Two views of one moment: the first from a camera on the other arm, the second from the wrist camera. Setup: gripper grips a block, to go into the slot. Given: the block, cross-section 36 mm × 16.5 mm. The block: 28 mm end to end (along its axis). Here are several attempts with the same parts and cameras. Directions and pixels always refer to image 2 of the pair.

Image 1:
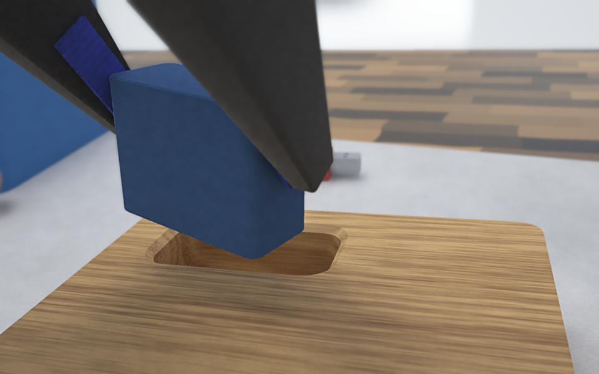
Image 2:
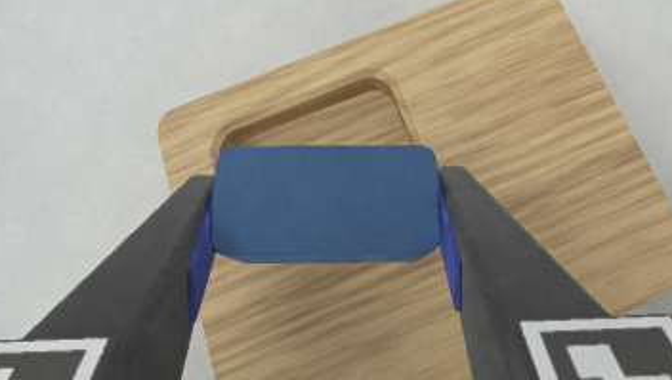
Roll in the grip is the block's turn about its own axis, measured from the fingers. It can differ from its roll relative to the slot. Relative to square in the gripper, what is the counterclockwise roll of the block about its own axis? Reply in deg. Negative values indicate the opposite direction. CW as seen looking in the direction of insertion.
-2

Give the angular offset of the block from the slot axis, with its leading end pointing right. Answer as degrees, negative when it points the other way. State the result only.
-4
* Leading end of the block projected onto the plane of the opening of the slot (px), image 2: [337, 221]

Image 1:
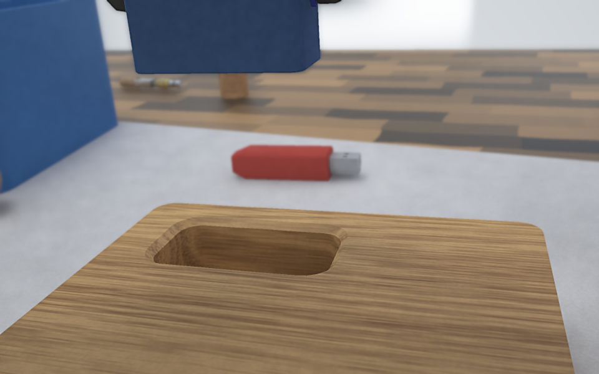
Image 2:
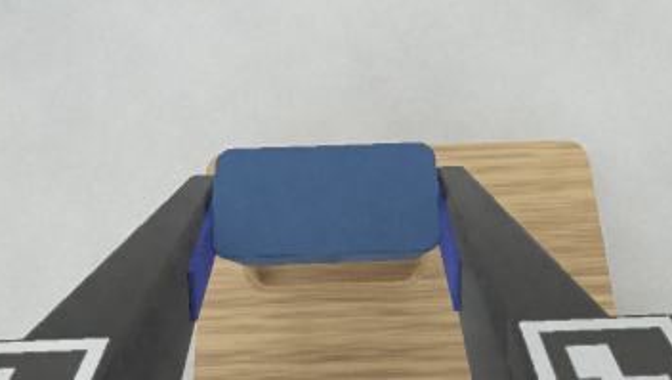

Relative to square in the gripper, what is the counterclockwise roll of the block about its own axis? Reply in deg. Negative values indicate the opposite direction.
0

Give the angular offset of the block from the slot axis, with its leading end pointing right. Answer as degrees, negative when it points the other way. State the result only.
0
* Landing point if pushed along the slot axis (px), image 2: [335, 233]

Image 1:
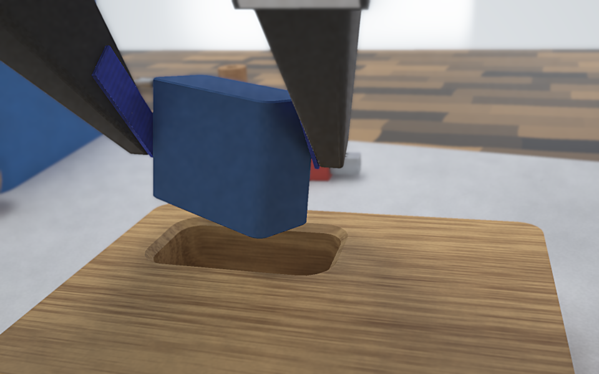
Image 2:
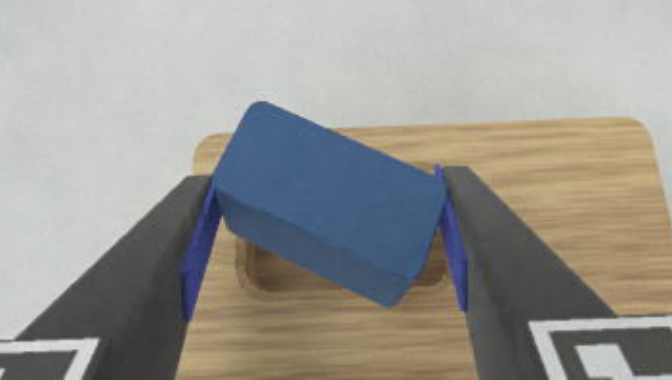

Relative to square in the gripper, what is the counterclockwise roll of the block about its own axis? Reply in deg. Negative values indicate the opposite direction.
-25

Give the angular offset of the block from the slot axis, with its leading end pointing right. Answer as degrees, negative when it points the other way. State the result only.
-6
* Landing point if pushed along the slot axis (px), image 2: [327, 231]

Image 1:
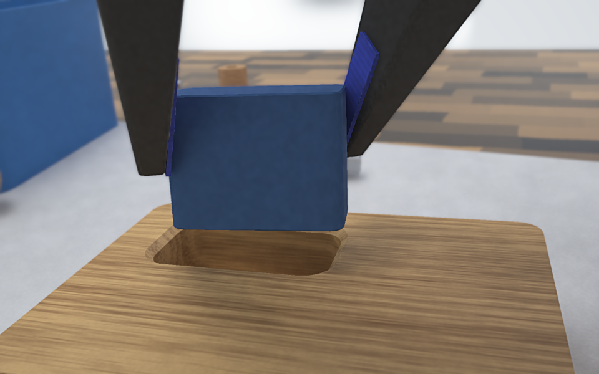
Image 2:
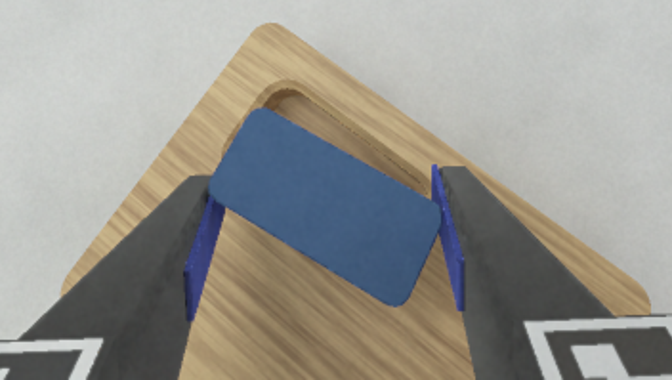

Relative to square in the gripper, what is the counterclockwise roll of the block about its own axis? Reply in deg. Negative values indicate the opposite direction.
-30

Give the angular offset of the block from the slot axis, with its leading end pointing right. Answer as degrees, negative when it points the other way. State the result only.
-3
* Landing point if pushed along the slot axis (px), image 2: [338, 212]

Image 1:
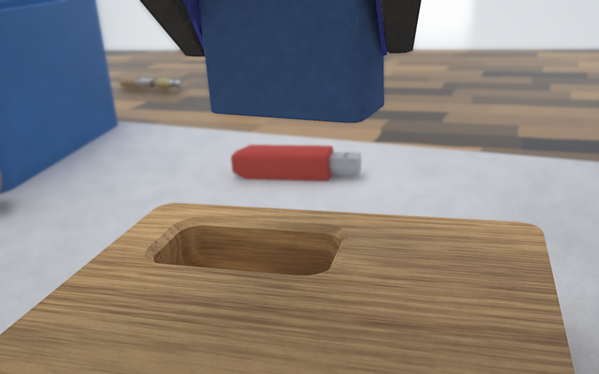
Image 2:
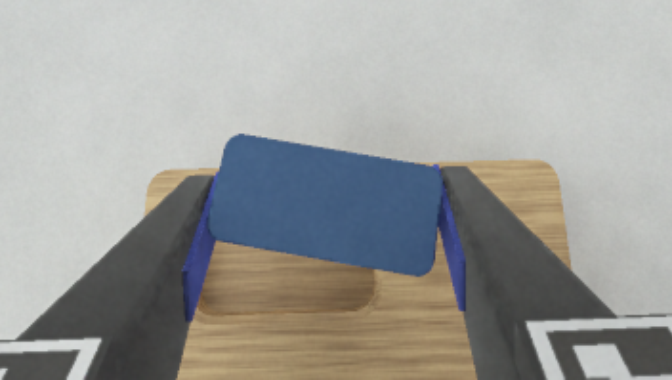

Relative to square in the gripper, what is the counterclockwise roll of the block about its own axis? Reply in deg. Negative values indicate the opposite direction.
-11

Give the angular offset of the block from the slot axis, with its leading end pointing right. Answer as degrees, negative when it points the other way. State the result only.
0
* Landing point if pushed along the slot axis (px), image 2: [334, 221]

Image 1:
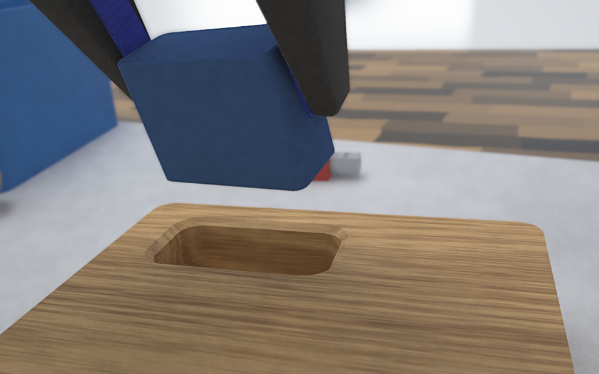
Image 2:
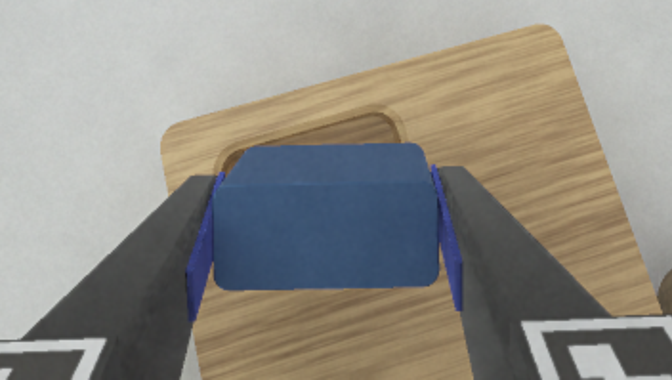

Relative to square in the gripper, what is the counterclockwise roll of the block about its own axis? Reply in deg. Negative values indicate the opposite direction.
0

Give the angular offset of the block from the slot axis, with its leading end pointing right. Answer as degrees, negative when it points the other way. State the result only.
4
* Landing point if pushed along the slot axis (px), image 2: [332, 185]
